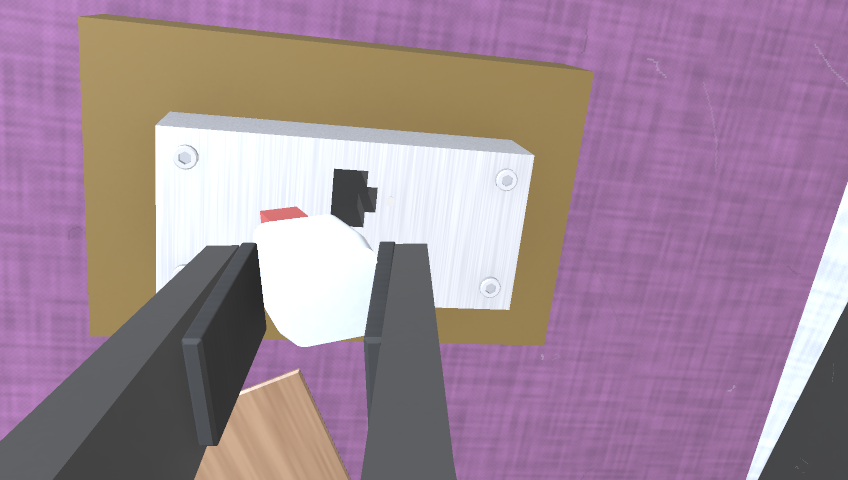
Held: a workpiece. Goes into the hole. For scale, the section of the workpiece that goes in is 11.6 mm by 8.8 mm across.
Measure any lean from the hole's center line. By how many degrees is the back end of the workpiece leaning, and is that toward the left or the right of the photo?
13°, toward the right.
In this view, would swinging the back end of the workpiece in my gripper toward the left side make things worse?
No
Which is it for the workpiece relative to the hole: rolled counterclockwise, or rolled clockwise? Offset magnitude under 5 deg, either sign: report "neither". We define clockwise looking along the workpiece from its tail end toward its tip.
Counterclockwise
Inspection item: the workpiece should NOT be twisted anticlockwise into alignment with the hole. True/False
True
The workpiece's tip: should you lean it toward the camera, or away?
toward
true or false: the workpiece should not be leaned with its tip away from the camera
true
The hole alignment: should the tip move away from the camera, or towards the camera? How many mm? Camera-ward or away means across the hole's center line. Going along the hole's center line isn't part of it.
2.3 mm towards
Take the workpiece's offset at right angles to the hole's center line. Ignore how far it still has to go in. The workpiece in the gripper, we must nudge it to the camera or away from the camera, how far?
To the camera, 2.3 mm.
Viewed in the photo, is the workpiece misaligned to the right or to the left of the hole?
Left
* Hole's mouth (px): (348, 198)
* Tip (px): (281, 239)
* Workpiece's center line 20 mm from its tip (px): (307, 268)
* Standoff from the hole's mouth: 14.3 mm
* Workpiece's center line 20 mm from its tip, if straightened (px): (279, 281)
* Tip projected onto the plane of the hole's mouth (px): (282, 216)
